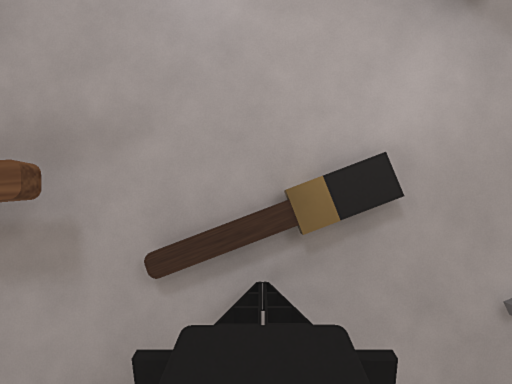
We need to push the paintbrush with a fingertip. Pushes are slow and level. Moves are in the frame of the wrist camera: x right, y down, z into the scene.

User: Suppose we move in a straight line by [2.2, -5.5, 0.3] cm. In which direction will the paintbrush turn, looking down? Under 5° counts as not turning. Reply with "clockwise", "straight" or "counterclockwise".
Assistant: straight
